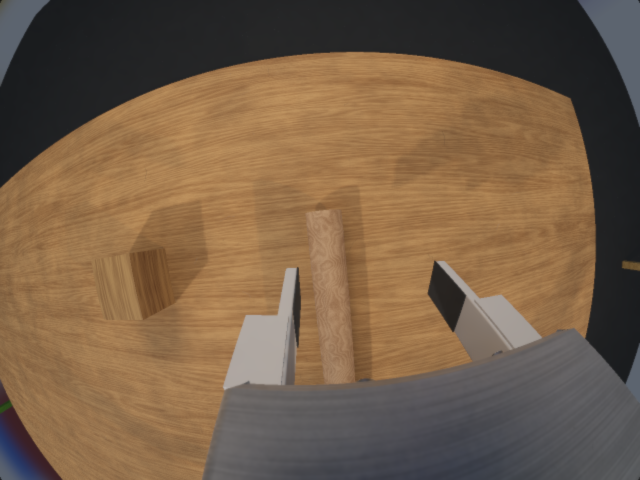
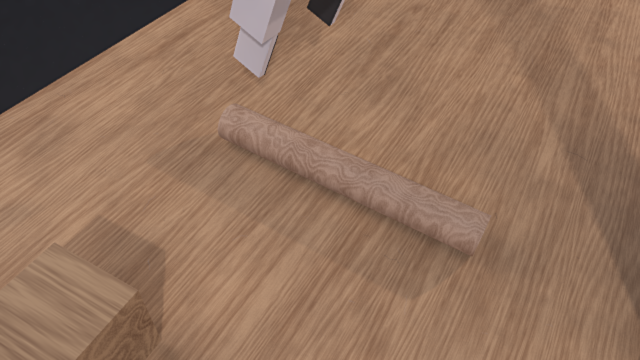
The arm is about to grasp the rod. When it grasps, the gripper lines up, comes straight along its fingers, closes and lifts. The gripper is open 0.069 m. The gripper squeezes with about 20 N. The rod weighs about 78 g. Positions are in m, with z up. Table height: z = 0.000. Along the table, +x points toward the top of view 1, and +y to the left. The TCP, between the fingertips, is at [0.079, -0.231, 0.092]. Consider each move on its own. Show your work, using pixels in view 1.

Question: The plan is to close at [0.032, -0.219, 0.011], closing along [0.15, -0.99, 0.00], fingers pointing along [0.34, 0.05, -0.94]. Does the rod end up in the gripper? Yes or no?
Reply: Open fingertips: [293, 321] and [372, 309]
Their height above the table: 0.011 m
Way in: clear.
The fingers overlap it by 0.022 m from their tips.
Width at the pads: 0.029 m
Once gripped, the pads press on it head-on.
Weight: about 78 g
Center of mass: [335, 330]
The pads can hold that.
Answer: Yes

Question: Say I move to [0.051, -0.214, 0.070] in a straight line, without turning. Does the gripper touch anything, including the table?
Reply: Path of the gripper's tip: [368, 282] to [332, 318]
Height above the table: 0.092 m to 0.070 m
Nothing is in the way.
Answer: No

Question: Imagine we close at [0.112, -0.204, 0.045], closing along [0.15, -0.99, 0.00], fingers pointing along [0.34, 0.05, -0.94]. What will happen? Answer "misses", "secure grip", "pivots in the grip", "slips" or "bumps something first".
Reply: Open fingertips: [265, 227] and [365, 212]
Their height above the table: 0.045 m
Way in: clear.
Between the pads: nothing. They close 0.014 m short of it.
Answer: misses

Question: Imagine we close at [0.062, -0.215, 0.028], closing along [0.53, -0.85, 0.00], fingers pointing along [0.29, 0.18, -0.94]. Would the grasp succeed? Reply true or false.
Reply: Open fingertips: [291, 309] and [368, 262]
Their height above the table: 0.028 m
Way in: clear.
The fingers overlap it by 0.005 m from their tips.
They meet a corner or a slope.
That's too steep for friction to hold.
Answer: false
